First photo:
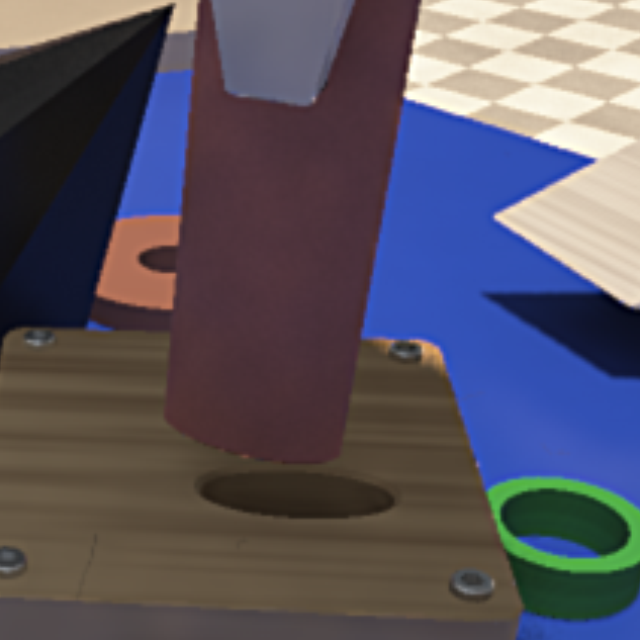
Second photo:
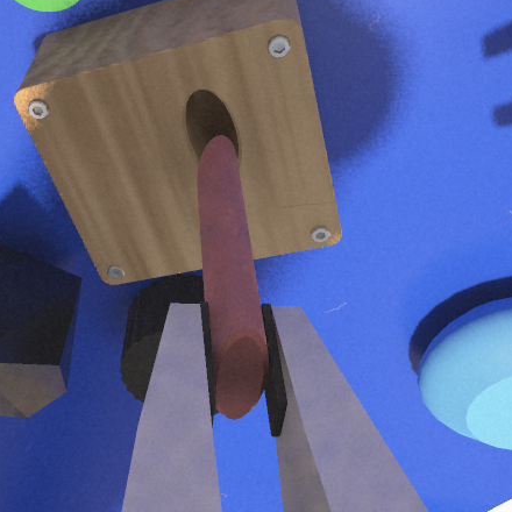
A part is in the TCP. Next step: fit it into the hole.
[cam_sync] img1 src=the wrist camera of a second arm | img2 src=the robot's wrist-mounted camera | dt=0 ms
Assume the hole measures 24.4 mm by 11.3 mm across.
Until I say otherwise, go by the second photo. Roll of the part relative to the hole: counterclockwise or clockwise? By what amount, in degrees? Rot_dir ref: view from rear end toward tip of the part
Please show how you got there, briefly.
Across its tip, its midline runs from (201, 174) to (232, 175)
Matched to the hole, that would run from (201, 179) to (232, 171)
So it's rolled about 19° clockwise
=> 19° clockwise
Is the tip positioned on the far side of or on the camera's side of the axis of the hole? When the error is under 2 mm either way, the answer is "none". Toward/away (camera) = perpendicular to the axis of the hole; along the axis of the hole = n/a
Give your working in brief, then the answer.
The second photo: tip at (216, 175), hole at (212, 136)
The first photo: tip at (249, 439), hole at (297, 490)
Let g be the gap along the axis, d the offset away from the second photo's camera, and s the offset to the right in the second photo
s ≈ 1.3 mm
In the second photo it looks 9.1 mm out along the axis: 0.52 g + 0.86 d - 0.01 s = 9.1
In the first photo it looks 5.6 mm out along the axis: 0.84 g + 0.07 d - 0.53 s = 5.6
Solving: g = 7.0 mm, d = 6.4 mm
=> Far side
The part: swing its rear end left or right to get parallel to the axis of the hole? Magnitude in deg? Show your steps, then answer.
Tip at (216, 175)
50 mm back along its center line: (233, 327)
If it were straight, that would be at (213, 332)
The difference has a component of 19.8 px right
At about 5.64 px/mm, that's 19.8 / 5.64 = 3.5 mm
Its rear end leans asin(3.5 / 50) = 4° that way, so its tip points left
=> 4° left
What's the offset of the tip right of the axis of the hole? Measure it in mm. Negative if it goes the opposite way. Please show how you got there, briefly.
Tip at (216, 175), hole at (212, 136)
Gap along the axis ≈ 6.9 mm
Pushed straight in, it lands at (217, 159)
Its miss has a component of 5.5 px right
Scale that way ≈ 4.16 px/mm
Offset = 5.5 / 4.16 = 1.3 mm
=> +1.3
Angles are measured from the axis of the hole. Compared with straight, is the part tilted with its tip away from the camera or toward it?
It's tilted with its tip away from the camera.
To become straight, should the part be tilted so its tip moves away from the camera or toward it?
It should be tilted so its tip moves toward the camera.
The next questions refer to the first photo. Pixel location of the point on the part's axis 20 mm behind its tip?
(267, 299)
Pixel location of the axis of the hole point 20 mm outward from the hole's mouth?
(316, 349)
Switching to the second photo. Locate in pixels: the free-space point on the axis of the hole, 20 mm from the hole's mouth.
(210, 184)
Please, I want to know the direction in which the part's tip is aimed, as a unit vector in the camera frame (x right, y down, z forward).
[0.01, -0.61, 0.79]
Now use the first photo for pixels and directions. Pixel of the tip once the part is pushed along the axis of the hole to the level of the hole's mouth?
(244, 485)
